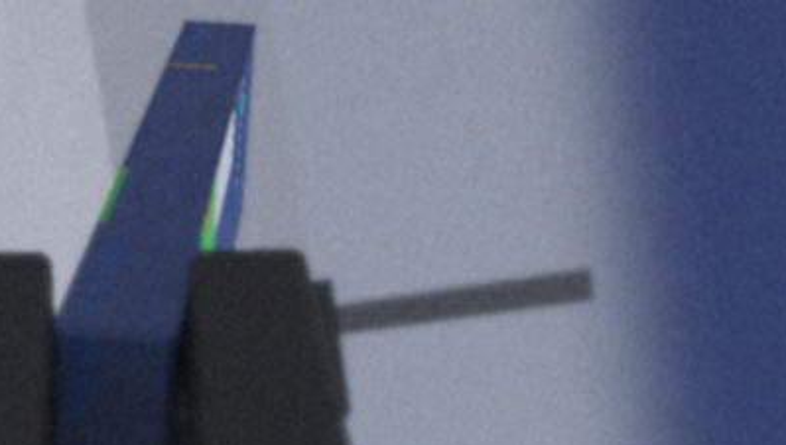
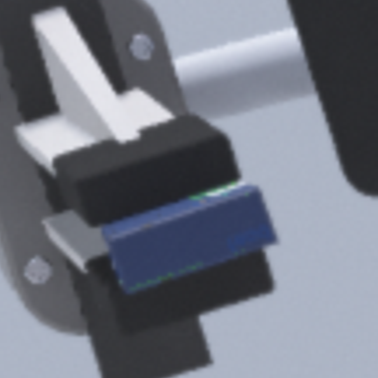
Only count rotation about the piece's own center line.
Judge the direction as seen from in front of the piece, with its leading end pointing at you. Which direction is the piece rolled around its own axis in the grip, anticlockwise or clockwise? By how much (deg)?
anticlockwise, 2°

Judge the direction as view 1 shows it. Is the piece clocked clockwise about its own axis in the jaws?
yes

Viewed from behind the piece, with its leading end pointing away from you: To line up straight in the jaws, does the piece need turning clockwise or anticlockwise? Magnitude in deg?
anticlockwise, 2°
